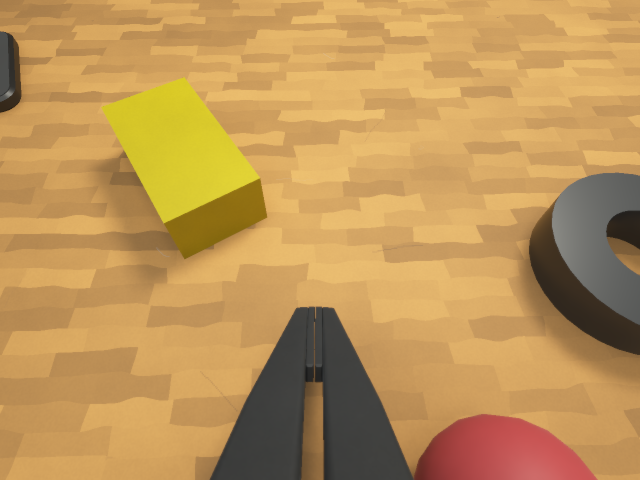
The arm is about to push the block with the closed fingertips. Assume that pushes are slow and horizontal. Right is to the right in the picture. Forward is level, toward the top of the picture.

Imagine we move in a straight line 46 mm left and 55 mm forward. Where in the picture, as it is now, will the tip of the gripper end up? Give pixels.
[206, 187]

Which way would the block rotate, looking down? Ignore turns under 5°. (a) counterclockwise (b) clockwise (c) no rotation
c
